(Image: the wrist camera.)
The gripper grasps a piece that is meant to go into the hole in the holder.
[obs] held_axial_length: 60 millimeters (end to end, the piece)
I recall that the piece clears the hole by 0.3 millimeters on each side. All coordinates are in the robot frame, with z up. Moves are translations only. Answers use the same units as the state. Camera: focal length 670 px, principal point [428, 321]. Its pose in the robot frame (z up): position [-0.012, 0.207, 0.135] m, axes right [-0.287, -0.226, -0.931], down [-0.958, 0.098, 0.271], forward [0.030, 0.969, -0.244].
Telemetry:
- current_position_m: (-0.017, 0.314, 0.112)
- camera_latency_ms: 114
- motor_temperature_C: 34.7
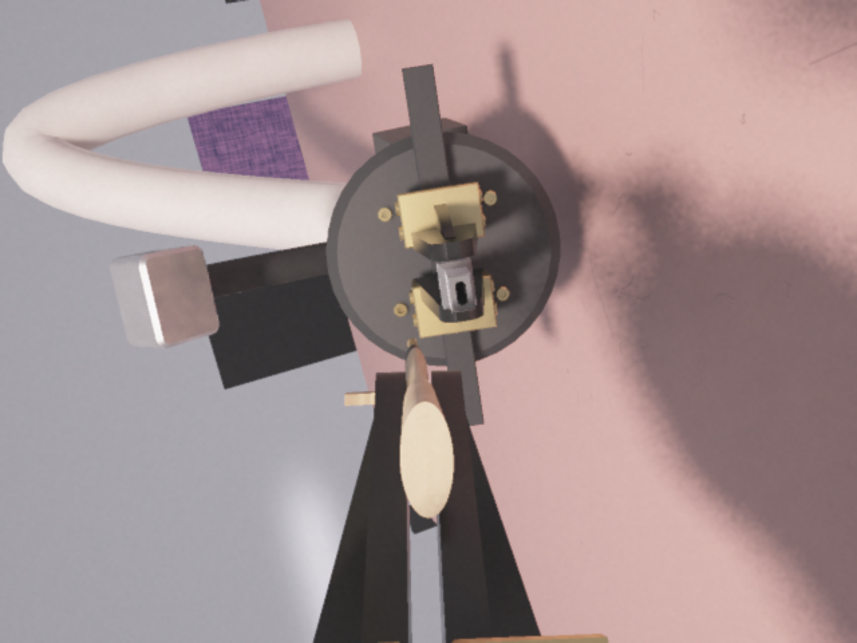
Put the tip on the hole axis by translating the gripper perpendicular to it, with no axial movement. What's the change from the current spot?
(0.005, -0.005, -0.013)

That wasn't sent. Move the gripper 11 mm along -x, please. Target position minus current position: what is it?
(-0.011, 0.000, 0.000)
